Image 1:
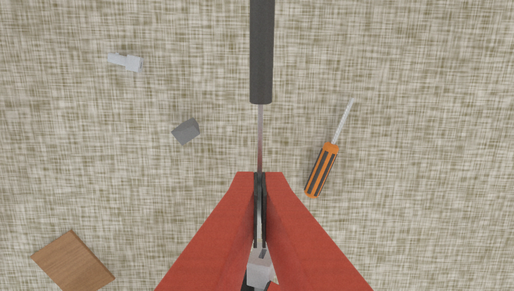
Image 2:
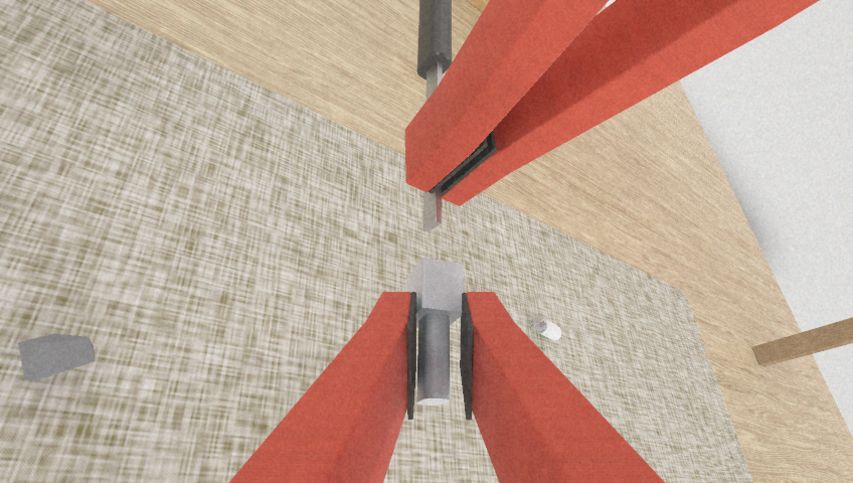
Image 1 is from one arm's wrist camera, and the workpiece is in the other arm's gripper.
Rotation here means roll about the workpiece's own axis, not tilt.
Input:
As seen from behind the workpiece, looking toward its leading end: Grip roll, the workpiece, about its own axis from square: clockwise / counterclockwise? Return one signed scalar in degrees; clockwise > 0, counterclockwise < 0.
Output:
+19
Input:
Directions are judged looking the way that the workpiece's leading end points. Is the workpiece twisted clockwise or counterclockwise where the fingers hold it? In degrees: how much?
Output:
Clockwise, 19 deg
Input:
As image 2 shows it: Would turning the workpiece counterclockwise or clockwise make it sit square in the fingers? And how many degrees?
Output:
Counterclockwise, 19 deg
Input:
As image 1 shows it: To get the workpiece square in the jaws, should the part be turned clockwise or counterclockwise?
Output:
Clockwise
